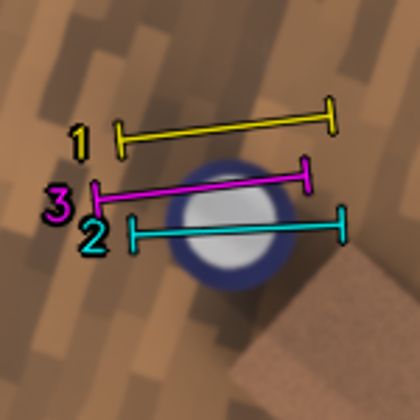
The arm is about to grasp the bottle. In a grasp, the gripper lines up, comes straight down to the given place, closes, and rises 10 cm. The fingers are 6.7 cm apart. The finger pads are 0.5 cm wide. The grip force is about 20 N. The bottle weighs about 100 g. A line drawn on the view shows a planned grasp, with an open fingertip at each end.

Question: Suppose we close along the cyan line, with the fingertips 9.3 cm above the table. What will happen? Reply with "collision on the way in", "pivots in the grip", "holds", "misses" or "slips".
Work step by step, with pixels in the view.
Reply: Open fingertips: (132, 234) and (342, 224)
Way in: clear.
The fingers overlap it by 2.4 cm from their tips.
Width at the pads: 3.1 cm
Once gripped, the pads press on it about 25° from head-on.
Weight: about 100 g
Center of mass: (231, 227), 0.2 cm horizontally from the middle of where it's gripped
The pads can hold that.
Answer: holds
